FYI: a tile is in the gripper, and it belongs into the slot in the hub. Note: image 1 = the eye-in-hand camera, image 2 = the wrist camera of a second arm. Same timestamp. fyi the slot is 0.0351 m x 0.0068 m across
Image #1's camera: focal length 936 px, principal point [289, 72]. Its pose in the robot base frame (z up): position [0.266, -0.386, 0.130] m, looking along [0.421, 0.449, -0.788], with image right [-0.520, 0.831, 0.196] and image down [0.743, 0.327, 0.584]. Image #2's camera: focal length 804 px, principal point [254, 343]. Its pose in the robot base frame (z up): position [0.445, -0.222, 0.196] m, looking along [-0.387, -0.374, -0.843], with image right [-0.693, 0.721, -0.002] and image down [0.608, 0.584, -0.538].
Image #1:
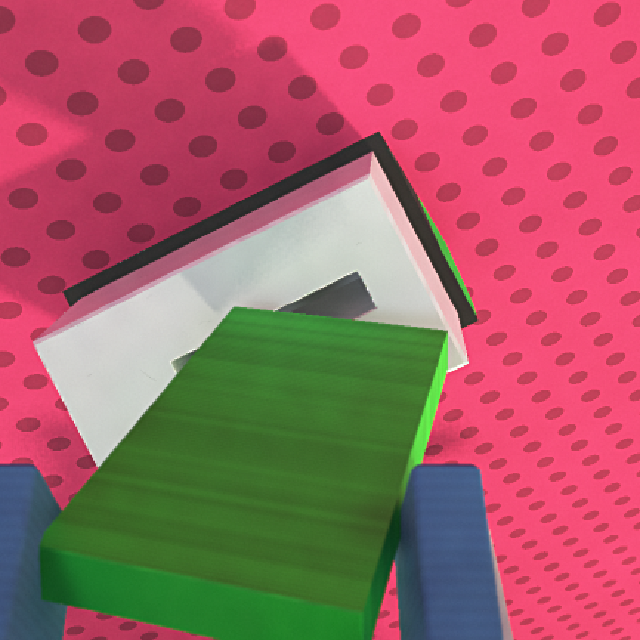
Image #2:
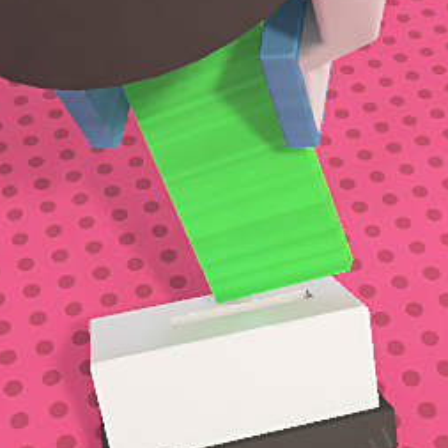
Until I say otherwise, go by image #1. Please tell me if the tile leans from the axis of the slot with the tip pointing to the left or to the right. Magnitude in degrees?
9° right

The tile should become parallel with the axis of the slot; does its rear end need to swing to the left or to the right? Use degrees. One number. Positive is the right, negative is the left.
9

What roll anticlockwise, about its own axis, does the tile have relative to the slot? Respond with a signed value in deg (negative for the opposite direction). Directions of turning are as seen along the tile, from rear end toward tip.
-28

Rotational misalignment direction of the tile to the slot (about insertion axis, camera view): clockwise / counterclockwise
clockwise

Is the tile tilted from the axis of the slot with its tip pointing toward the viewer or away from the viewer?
Toward

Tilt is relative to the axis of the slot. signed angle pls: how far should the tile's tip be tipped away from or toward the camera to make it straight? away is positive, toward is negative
+10°

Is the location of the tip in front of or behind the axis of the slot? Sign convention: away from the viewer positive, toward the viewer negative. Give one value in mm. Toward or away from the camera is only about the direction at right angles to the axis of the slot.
-5
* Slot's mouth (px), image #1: [272, 335]
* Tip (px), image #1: [337, 336]
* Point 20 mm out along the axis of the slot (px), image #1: [254, 381]
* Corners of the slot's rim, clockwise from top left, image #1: [170, 361], [357, 270], [376, 307], [189, 397]
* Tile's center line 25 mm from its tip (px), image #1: [292, 419]
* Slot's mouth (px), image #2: [241, 307]
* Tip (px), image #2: [284, 282]
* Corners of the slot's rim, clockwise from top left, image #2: [171, 317], [306, 289], [313, 296], [173, 326]
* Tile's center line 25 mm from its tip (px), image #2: [246, 188]
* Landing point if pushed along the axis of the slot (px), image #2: [287, 302]
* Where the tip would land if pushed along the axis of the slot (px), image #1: [339, 325]

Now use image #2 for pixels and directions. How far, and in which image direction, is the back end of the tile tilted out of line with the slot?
13° to the left
